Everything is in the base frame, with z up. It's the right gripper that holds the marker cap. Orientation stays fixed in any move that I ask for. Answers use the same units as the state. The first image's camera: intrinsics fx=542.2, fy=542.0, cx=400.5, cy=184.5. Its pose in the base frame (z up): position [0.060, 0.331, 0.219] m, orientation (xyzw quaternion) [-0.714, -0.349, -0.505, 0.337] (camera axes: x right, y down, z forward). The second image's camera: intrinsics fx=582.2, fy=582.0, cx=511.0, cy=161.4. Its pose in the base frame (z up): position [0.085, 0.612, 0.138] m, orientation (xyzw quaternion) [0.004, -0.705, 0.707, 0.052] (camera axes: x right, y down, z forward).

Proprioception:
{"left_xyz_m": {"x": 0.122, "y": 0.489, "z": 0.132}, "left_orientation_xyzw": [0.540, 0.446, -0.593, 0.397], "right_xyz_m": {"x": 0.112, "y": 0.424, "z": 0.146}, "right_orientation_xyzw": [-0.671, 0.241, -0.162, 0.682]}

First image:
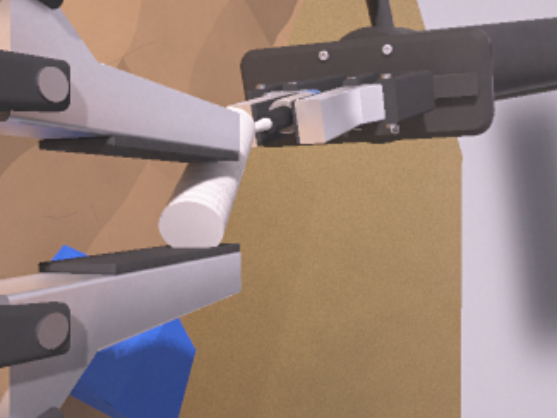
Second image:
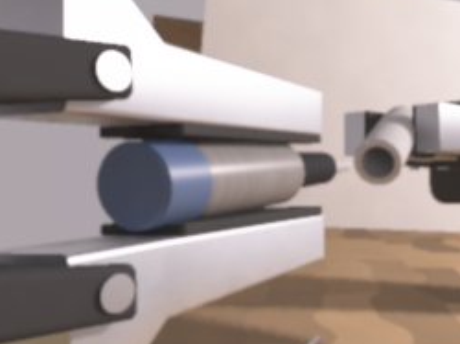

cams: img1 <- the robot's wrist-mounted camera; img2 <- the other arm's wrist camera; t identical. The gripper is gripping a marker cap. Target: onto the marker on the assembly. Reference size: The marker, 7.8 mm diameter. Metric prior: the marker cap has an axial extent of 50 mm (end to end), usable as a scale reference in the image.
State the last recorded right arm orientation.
[-0.671, 0.241, -0.162, 0.682]
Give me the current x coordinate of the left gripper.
0.122 m
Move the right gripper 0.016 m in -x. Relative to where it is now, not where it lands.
{"x": -0.016, "y": 0.000, "z": 0.000}
